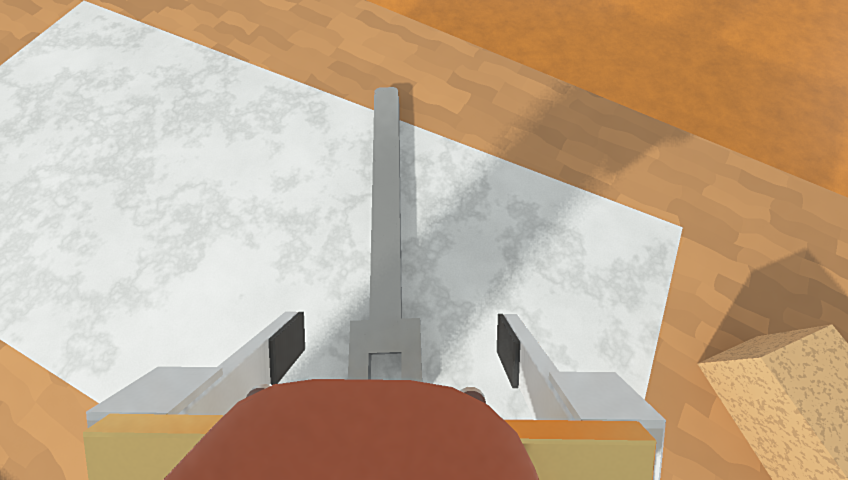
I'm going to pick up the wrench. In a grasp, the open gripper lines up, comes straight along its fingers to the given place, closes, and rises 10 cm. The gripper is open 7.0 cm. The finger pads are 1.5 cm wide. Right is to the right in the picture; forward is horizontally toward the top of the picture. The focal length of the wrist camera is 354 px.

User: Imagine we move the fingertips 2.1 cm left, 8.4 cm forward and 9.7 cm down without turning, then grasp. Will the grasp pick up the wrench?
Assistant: Yes.

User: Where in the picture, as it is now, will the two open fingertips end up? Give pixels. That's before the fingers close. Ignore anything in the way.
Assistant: [334, 231] and [433, 231]

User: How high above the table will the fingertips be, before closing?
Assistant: 0.8 cm

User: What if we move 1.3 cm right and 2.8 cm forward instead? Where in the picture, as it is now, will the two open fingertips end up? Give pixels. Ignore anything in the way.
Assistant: [348, 258] and [525, 260]

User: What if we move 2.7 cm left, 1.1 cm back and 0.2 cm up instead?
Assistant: [220, 361] and [421, 363]
